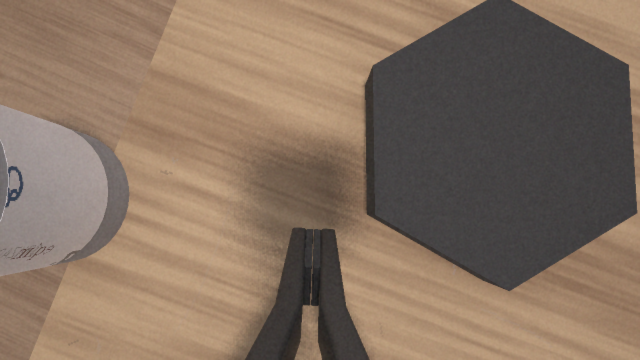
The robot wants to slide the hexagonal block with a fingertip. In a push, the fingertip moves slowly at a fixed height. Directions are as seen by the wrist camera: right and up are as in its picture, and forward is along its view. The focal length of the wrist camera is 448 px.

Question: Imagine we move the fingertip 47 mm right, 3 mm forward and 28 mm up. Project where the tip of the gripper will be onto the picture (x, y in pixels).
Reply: (474, 149)

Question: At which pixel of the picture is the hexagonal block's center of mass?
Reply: (490, 143)

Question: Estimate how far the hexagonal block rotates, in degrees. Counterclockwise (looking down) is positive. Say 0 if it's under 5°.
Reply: 0

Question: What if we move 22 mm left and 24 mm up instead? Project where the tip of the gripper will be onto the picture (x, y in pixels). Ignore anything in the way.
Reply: (238, 163)

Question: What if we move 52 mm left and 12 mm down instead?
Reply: (130, 288)
